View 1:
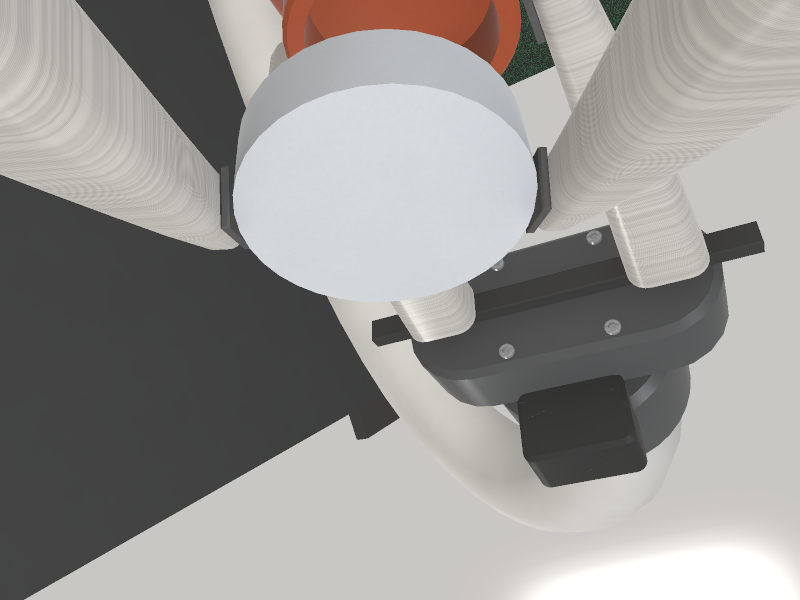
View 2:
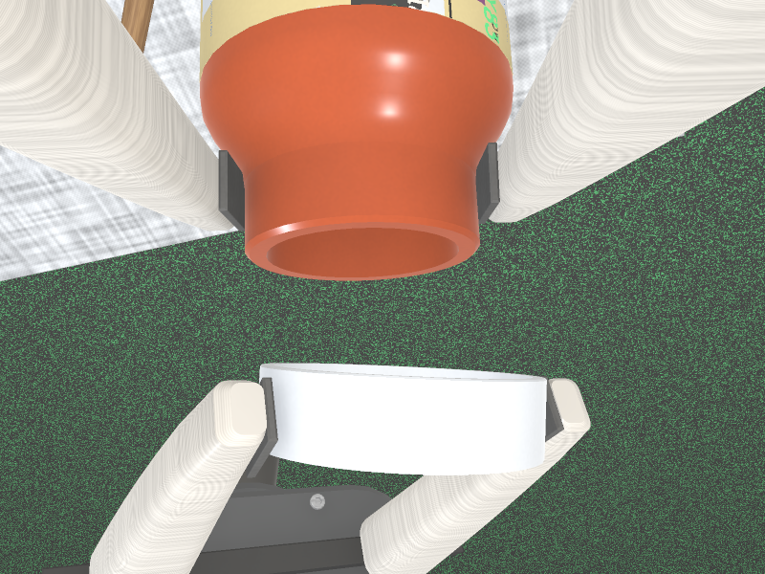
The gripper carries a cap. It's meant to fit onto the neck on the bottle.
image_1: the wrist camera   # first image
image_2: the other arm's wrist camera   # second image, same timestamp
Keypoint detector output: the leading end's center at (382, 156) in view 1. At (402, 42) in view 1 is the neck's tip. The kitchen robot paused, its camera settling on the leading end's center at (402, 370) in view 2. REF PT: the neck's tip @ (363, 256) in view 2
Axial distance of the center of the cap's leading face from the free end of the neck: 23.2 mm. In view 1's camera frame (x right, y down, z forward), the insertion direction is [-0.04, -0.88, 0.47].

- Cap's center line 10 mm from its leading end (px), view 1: (385, 194)
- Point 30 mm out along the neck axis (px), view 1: (409, 164)
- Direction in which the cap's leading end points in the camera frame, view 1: [-0.06, -0.80, 0.59]
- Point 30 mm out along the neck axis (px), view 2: (368, 408)
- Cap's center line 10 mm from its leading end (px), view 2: (399, 424)
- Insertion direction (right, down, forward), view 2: [-0.04, -0.98, 0.20]
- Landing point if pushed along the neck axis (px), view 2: (396, 250)
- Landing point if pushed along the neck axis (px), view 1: (378, 65)
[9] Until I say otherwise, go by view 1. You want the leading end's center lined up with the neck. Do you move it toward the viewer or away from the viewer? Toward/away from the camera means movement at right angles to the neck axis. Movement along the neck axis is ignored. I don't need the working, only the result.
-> Toward
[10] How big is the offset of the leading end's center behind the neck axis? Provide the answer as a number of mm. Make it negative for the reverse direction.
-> 6
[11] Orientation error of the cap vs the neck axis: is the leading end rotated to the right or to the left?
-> Left
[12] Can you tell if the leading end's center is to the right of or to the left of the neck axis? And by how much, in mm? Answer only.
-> 5 mm left
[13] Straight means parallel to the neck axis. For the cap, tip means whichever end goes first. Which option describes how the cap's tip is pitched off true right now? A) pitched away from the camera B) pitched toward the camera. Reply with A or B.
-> A
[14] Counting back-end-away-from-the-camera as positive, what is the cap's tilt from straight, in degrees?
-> -9 degrees
